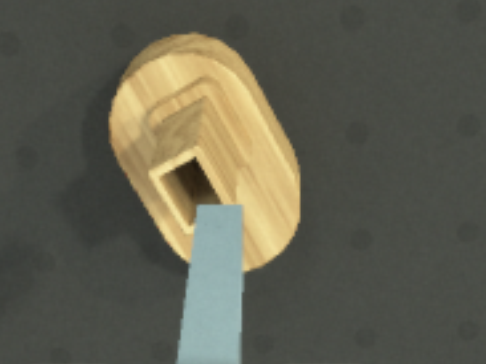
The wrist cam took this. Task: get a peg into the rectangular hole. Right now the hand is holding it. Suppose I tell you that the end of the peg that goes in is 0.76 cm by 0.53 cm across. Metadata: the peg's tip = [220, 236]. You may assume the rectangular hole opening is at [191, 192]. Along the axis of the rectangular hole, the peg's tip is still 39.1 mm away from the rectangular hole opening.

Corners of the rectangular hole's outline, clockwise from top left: [157, 177], [195, 156], [225, 207], [188, 227]
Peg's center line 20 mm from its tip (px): [215, 297]
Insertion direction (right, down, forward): [0.00, -0.52, 0.86]
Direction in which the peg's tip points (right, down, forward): [-0.01, -0.50, 0.87]
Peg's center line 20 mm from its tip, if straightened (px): [214, 301]
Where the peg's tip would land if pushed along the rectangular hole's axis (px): [229, 141]
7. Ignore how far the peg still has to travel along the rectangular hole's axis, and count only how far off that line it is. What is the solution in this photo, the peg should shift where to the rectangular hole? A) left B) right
A
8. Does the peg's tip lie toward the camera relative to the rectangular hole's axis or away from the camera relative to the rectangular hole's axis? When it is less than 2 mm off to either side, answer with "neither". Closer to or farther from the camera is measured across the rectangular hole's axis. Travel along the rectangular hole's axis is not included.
Toward
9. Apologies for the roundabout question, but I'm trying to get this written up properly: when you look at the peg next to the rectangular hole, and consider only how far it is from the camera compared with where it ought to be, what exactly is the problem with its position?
It's too close to the camera
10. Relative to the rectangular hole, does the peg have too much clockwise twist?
Yes.
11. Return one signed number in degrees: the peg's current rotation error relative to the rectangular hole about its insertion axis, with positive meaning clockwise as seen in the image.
29
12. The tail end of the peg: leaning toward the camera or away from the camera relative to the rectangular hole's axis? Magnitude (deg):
Toward, 1°
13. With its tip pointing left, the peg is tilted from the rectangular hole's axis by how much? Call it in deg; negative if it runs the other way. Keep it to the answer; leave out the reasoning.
0
